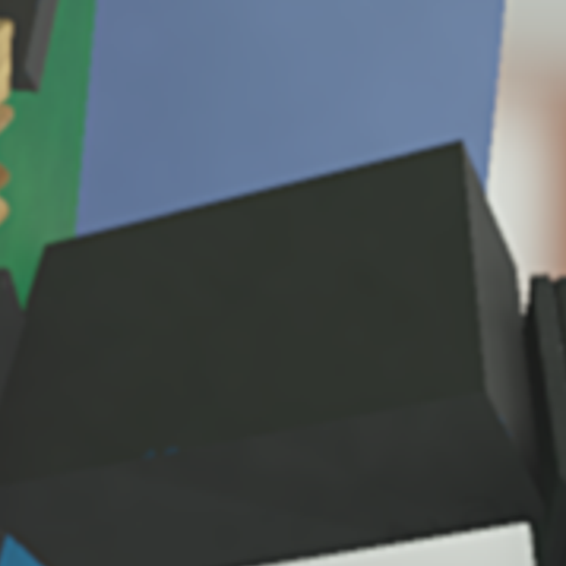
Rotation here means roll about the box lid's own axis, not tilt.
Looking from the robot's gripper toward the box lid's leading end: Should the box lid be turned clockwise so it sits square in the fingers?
Yes
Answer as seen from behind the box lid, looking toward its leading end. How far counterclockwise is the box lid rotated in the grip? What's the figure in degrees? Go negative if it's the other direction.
20
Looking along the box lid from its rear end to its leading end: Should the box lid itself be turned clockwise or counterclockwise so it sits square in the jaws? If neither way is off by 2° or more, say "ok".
Clockwise
